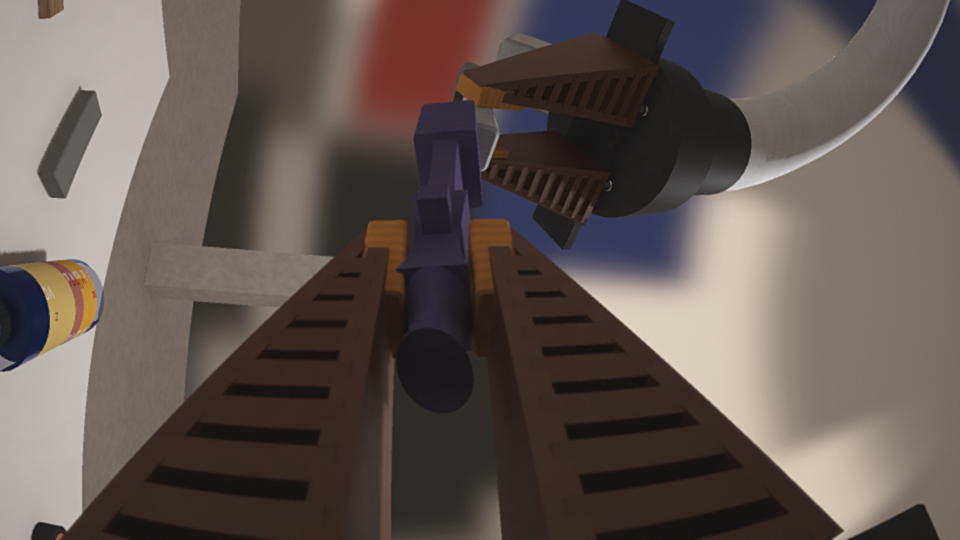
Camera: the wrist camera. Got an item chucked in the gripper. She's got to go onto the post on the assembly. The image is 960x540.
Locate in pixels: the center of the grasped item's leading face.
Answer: (451, 136)
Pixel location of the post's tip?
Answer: (479, 149)
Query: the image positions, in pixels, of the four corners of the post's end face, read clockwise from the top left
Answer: (475, 126), (497, 132), (483, 171), (461, 165)
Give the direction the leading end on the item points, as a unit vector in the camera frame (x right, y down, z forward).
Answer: [0.00, -0.62, 0.78]
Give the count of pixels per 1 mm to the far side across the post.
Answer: 3.2
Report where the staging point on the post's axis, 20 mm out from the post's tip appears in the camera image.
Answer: (484, 183)
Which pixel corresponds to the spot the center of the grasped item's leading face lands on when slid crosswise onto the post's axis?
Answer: (479, 150)
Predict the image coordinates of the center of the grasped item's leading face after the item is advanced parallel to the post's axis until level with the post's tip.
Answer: (451, 135)
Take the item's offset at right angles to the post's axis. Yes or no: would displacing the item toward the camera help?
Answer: No
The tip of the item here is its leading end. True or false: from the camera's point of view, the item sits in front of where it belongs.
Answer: True
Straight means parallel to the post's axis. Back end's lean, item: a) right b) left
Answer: b
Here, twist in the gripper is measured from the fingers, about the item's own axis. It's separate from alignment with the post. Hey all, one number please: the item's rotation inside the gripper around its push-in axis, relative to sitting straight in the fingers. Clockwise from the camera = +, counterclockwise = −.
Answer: -7°
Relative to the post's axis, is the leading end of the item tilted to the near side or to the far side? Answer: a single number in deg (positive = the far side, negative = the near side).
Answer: 1
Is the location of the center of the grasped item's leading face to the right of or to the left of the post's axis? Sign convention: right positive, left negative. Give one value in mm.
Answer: -7.2
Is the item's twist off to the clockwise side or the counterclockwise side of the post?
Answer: counterclockwise
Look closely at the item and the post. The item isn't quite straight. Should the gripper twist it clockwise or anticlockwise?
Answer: clockwise
